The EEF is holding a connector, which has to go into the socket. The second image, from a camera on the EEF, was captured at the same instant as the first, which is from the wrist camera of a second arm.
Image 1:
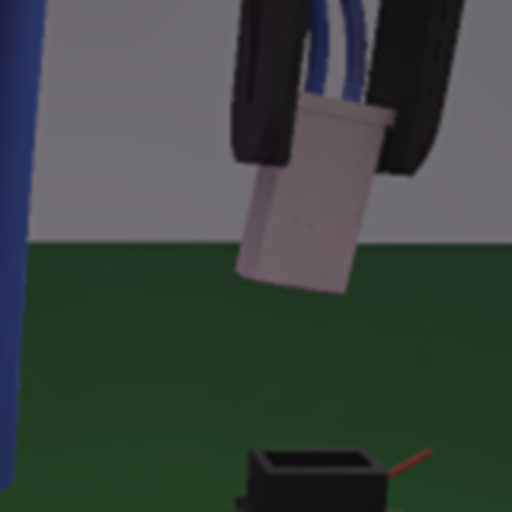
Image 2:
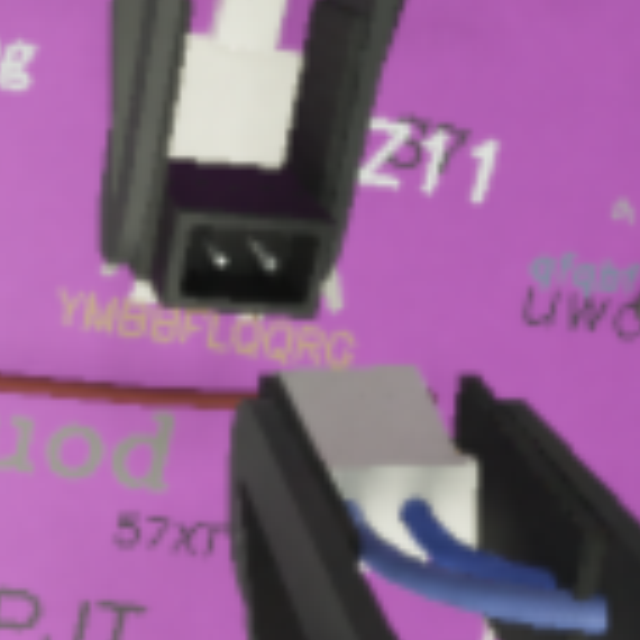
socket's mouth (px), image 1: (316, 459)
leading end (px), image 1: (289, 283)
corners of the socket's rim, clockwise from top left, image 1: (261, 451), (357, 450), (375, 467), (273, 468)
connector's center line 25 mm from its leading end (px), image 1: (329, 110)
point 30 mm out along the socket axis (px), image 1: (332, 261)
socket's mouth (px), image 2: (249, 266)
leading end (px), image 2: (343, 404)
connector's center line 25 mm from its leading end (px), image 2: (378, 507)
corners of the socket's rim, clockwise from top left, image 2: (190, 224), (321, 235), (306, 307), (177, 297)
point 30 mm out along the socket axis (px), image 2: (320, 364)
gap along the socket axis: 26 mm
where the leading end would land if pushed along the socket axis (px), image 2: (279, 316)
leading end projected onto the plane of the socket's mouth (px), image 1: (278, 448)
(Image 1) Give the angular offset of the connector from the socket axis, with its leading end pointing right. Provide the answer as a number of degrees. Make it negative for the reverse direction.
-9
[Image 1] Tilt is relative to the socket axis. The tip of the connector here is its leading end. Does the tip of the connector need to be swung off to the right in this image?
Yes.
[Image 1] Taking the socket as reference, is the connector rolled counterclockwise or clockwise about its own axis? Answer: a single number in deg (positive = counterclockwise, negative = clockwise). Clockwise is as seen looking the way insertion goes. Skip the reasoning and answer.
+10
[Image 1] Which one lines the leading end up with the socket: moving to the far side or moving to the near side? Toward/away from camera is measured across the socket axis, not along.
near side
